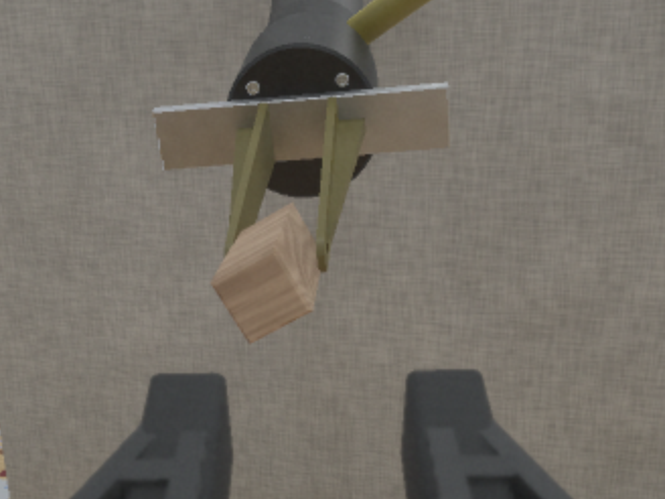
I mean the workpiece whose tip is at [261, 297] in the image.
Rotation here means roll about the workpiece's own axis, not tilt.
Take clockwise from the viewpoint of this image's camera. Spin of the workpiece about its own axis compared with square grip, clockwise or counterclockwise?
counterclockwise
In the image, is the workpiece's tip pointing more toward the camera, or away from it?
toward
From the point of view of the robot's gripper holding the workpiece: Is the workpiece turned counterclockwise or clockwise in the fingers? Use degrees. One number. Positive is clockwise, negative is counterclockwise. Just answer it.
25.3
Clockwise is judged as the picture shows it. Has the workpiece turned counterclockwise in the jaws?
yes
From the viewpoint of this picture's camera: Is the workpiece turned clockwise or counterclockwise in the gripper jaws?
counterclockwise
